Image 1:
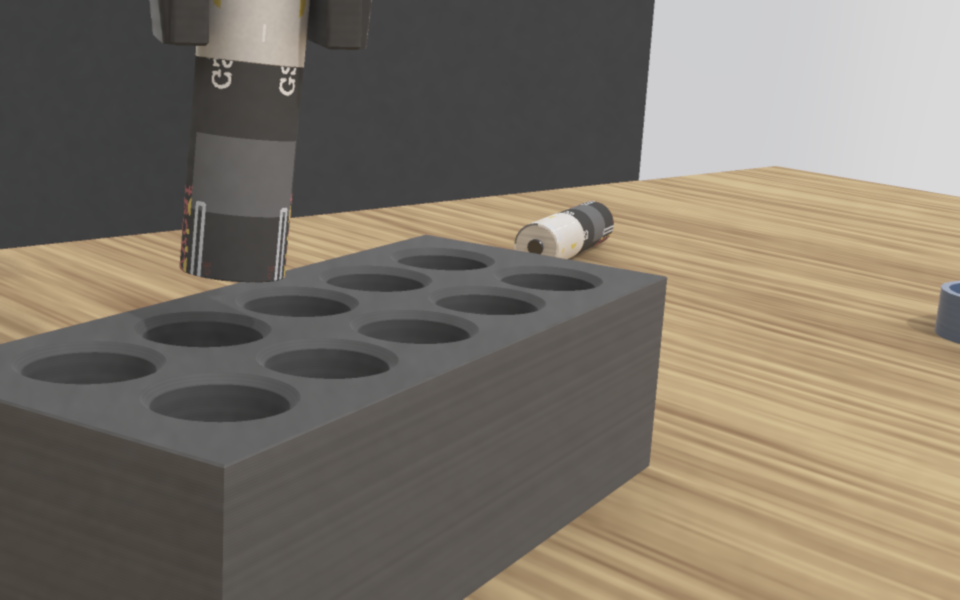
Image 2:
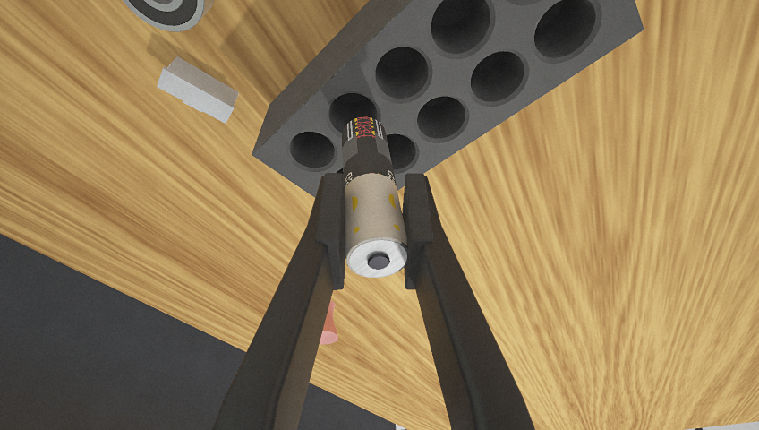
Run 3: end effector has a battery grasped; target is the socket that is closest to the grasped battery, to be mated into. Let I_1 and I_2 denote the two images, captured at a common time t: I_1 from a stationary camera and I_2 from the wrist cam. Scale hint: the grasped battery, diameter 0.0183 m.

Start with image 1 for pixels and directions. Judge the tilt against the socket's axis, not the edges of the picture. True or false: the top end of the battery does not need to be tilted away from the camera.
True

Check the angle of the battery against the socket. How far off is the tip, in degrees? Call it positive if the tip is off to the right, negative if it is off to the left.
-4°

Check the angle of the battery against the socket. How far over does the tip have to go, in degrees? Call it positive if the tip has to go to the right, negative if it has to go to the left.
+4°

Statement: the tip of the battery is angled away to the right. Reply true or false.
false

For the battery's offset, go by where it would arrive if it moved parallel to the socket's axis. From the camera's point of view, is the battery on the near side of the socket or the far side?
The near side.

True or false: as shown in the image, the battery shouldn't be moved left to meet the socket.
False

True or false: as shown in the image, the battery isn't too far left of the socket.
True
